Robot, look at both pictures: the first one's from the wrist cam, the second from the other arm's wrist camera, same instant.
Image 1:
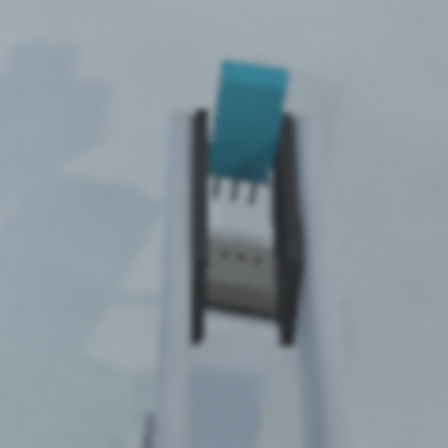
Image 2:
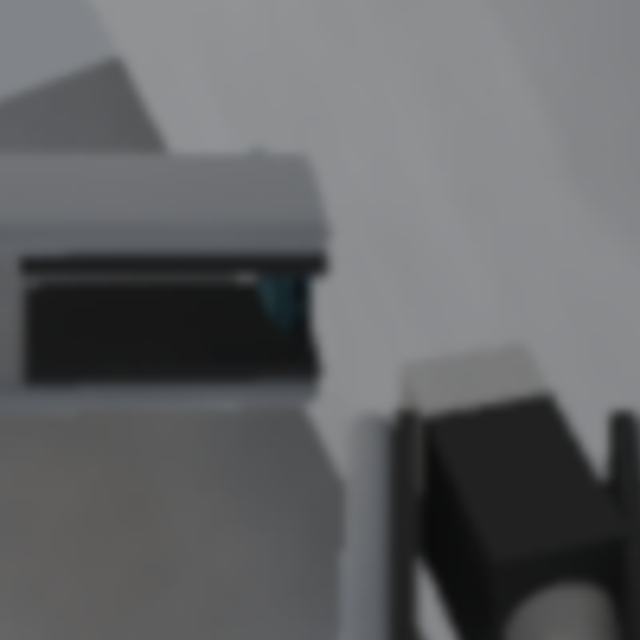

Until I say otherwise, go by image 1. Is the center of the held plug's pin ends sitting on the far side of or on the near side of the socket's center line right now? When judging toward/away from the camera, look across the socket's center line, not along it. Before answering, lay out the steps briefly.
Image 1: tip at (233,200), socket at (241,257)
Image 2: tip at (309,325), socket at (460,428)
Let g be the gap along the axis, d the offset away from image 1's camera, and s the offset to the right in image 1
s ≈ -2.9 mm
In image 1 it looks 7.4 mm out along the axis: 0.61 g + 0.79 d + 0.01 s = 7.4
In image 2 it looks 14.5 mm out along the axis: 0.67 g - 0.22 d + 0.7 s = 14.5
Solving: g = 22.1 mm, d = -7.7 mm
Answer: Near side
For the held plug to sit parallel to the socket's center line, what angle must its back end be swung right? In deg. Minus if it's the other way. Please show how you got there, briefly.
Tip at (233,200)
20 mm back along its center line: (250,99)
If it were straight, that would be at (252,99)
The difference has a component of 2.1 px left
At about 7.84 px/mm, that's 2.1 / 7.84 = 0.3 mm
Its back end leans asin(0.3 / 20) = 1° that way, so its tip points right
Answer: 1
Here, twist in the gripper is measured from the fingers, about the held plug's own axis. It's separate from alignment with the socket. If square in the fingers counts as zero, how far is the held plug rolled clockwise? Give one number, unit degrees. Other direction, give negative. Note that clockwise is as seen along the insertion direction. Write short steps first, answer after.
Across its tip, its midline runs from (212,196) to (253,203)
Square in the fingers, that would run from (212,198) to (253,201)
So it's rolled about 6° clockwise
Answer: 6
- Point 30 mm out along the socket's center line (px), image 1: (269,126)
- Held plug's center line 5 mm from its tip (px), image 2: (296,295)
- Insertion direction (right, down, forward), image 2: [0.28, 0.56, -0.78]
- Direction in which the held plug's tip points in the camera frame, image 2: [0.28, 0.55, -0.78]
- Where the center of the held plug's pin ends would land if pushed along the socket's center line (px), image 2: (374,476)
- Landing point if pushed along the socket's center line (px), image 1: (215,292)
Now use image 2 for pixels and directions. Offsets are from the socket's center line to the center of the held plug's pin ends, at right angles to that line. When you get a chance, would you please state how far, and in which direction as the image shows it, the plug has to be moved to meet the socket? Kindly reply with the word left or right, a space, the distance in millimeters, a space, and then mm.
right 8.1 mm
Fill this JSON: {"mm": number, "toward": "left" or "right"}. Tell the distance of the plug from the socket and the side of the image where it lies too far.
{"mm": 8.1, "toward": "left"}
